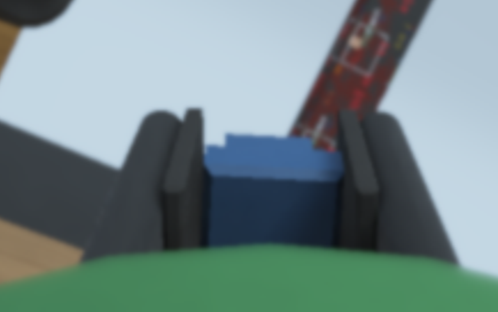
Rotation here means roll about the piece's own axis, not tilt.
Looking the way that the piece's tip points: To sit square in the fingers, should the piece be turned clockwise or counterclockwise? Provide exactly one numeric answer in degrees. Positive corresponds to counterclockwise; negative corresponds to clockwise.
+3
